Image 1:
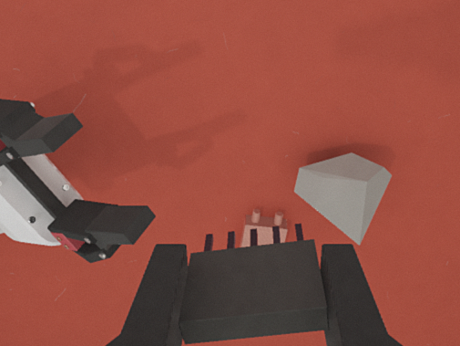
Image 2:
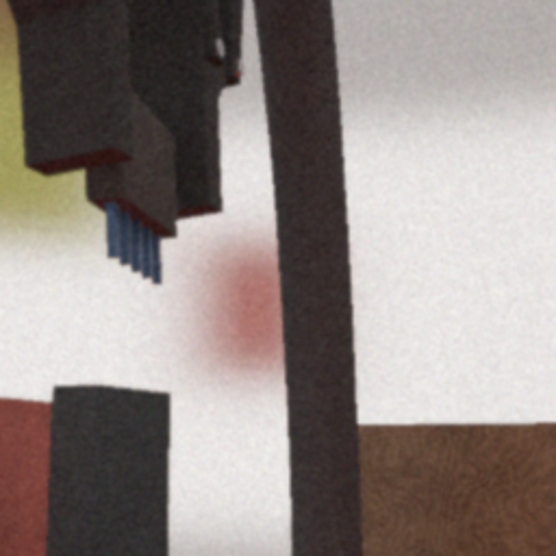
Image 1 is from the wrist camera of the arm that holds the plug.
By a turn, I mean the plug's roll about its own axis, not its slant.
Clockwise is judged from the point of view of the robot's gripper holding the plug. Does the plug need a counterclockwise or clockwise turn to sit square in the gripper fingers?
clockwise

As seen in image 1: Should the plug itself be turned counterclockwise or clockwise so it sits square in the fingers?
clockwise

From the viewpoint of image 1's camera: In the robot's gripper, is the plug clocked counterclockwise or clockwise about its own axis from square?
counterclockwise

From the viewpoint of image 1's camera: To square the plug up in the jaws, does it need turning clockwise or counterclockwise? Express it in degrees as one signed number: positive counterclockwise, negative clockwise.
-8.1
